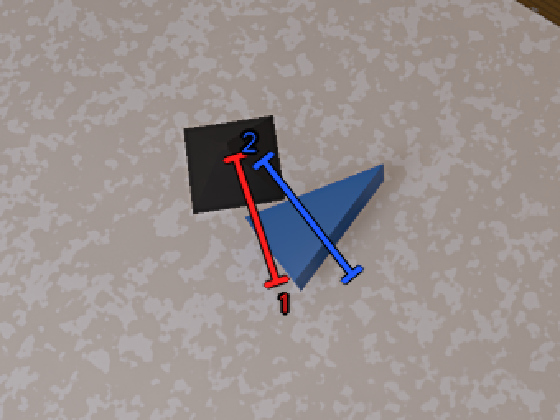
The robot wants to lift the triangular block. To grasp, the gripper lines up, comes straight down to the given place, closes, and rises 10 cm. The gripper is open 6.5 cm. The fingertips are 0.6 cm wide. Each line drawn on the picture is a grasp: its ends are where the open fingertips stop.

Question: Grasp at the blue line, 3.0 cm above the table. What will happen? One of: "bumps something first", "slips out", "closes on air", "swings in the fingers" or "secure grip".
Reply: closes on air
